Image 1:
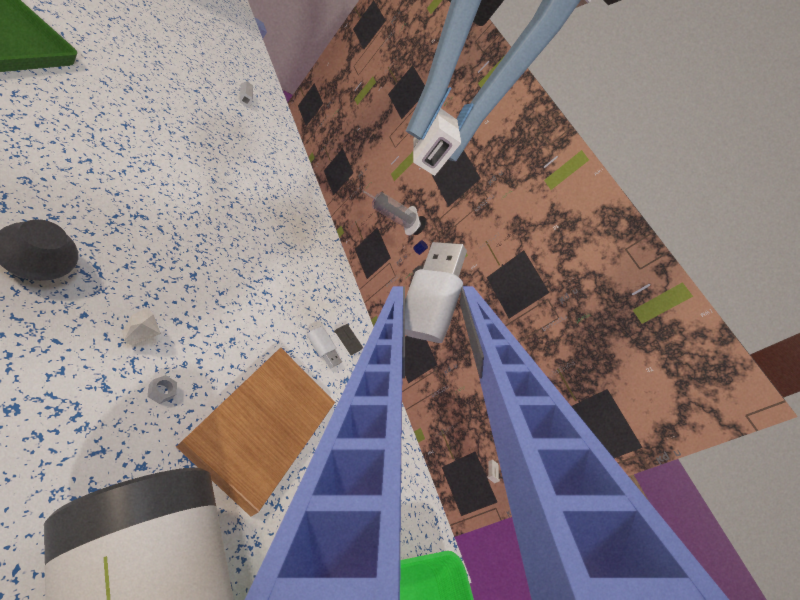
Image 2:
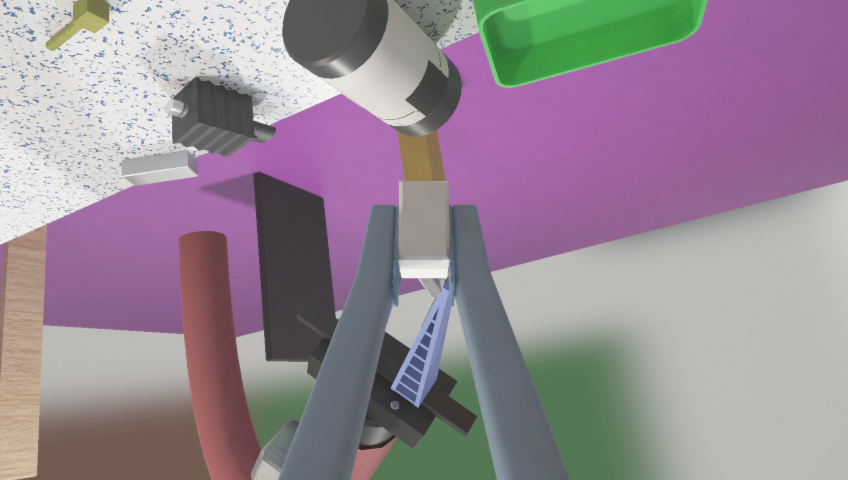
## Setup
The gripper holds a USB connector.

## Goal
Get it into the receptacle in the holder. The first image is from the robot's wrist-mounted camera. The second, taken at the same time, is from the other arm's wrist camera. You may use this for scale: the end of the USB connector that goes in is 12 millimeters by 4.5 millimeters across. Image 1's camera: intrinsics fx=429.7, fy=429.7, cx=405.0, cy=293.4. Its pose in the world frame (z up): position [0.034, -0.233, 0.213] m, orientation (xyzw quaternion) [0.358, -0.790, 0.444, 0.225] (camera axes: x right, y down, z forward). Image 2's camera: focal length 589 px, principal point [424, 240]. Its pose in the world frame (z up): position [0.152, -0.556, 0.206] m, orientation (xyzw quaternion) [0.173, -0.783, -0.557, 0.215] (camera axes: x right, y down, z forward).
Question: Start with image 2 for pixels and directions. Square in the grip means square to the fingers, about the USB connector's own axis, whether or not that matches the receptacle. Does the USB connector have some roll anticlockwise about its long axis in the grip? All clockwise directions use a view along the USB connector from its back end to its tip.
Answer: Yes
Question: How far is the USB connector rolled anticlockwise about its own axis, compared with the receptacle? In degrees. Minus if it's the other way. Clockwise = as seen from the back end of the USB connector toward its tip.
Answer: -32
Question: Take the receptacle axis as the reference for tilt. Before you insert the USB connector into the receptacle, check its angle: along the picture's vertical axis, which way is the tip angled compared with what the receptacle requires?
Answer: Down
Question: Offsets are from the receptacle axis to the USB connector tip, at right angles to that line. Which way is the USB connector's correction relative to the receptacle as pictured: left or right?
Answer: Left
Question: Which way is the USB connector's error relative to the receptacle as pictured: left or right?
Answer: Right
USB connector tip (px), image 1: [449, 246]
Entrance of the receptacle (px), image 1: [436, 153]
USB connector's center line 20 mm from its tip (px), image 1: [431, 297]
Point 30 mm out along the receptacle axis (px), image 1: [440, 190]
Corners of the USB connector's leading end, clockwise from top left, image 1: [432, 241], [463, 243], [467, 250], [437, 248]
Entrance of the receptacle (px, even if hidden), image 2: [424, 243]
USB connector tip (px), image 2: [429, 283]
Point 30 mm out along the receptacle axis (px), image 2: [424, 265]
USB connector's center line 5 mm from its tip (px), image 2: [428, 278]
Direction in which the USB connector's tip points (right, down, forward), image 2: [0.04, 0.29, -0.95]
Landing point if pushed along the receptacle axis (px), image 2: [431, 244]
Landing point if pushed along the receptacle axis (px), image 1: [440, 154]
